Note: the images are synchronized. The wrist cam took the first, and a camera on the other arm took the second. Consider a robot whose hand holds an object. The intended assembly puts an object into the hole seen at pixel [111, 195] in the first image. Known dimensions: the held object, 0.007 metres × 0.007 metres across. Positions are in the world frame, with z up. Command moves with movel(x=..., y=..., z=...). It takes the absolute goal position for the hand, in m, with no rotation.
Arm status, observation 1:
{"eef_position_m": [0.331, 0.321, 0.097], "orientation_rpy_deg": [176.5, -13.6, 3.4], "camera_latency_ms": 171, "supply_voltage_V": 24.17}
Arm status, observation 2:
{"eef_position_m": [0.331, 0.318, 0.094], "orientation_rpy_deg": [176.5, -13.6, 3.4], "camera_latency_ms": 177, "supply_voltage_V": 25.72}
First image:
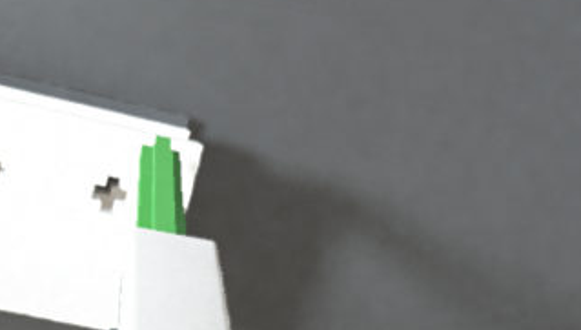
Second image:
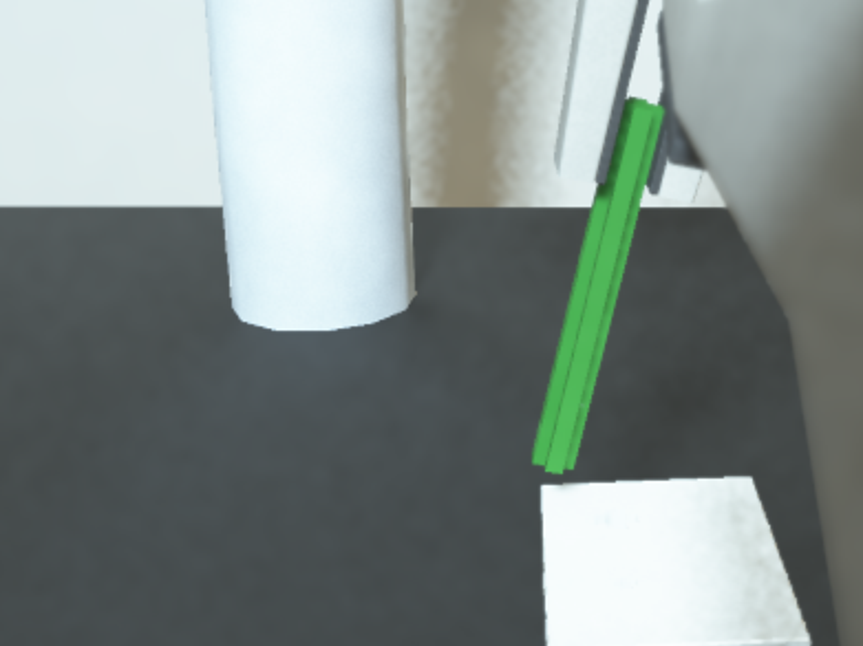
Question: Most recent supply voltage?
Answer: 25.72 V
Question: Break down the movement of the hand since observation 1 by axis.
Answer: [0.000, -0.003, -0.003]
